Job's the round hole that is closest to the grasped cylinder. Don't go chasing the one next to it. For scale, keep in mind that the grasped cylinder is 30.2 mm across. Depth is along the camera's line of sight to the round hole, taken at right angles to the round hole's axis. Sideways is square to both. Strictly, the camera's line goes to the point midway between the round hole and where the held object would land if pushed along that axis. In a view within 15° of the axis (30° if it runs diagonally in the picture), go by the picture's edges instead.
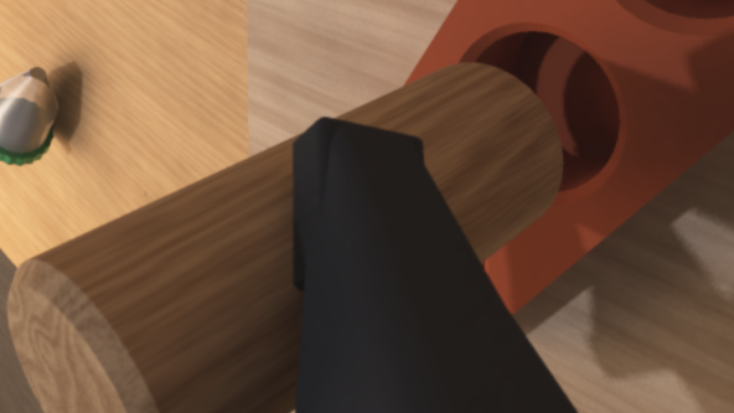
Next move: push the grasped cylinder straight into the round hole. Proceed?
Yes. It's lined up and straight, so push it straight in.
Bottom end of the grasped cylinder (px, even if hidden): [484, 146]
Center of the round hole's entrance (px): [529, 118]
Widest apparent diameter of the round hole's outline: 169 px
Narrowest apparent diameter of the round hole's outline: 148 px
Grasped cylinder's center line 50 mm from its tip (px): [274, 274]
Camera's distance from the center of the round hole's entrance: 14.1 cm
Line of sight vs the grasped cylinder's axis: 38°
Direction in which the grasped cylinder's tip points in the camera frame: [0.70, -0.38, 0.60]
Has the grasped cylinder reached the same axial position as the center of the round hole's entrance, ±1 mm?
No
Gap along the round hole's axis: 15 mm
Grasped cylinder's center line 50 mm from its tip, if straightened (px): [274, 273]
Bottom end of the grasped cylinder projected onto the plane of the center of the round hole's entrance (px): [528, 119]
